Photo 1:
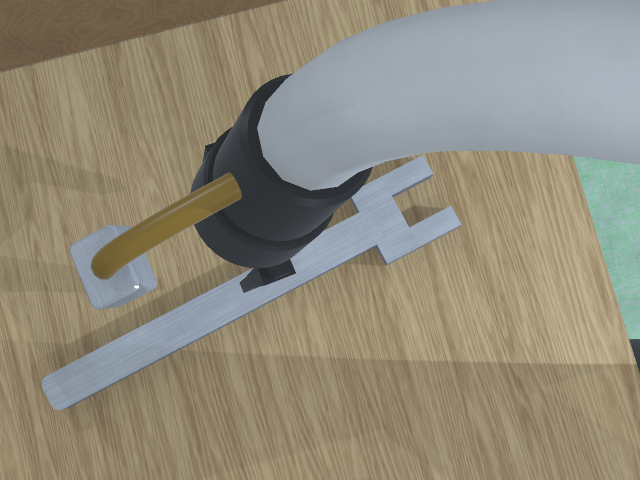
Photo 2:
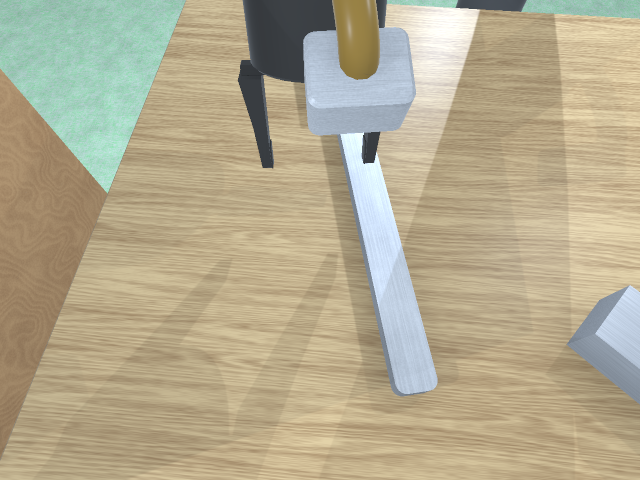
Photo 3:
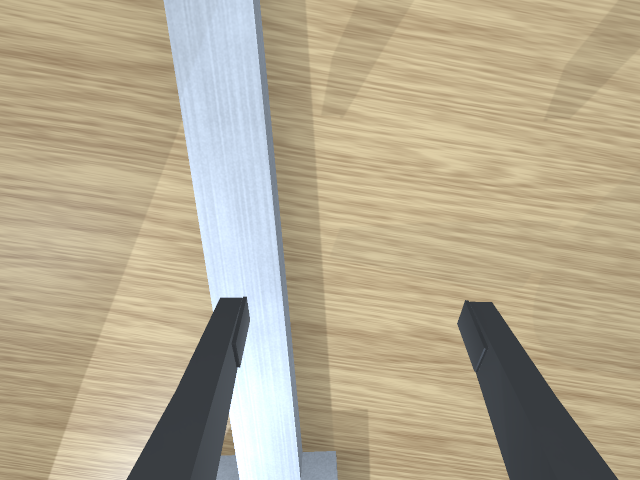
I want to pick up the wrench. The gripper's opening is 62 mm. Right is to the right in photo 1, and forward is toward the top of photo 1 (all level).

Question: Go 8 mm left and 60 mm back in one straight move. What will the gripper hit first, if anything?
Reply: Nothing
